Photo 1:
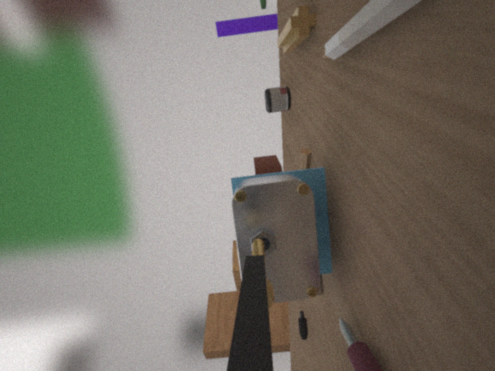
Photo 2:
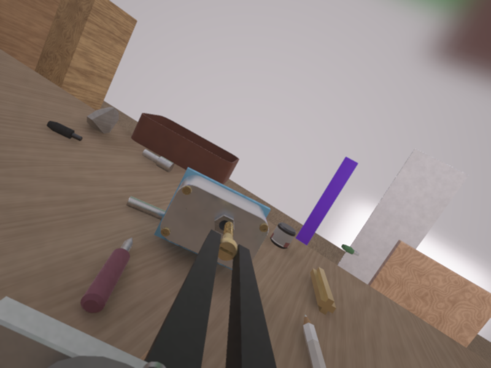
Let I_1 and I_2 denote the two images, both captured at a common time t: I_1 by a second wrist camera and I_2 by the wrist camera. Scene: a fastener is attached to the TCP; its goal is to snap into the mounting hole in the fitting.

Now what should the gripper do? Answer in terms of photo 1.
Tilt the fastener's rear end 2° right and 4° toward the camera, pivoting on its tip. Move the fastener 3 mm right and 2 mm away from the camera. Then slide it straight in.
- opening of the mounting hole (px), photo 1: (263, 244)
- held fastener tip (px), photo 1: (258, 243)
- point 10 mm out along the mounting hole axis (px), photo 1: (264, 252)
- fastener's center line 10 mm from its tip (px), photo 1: (258, 253)
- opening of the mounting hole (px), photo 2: (224, 225)
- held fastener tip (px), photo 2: (229, 225)
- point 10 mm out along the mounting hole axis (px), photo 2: (224, 231)
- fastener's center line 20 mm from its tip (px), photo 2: (228, 236)
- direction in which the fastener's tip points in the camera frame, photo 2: [-0.02, -0.18, 0.98]
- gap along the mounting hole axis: 4 mm
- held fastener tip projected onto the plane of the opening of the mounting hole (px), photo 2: (229, 223)
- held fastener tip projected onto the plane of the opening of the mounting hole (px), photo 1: (258, 241)
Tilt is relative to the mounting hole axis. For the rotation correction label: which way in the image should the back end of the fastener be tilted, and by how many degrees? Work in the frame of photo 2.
Right, 3°
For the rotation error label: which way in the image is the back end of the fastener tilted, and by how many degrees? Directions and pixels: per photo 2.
Left, 3°
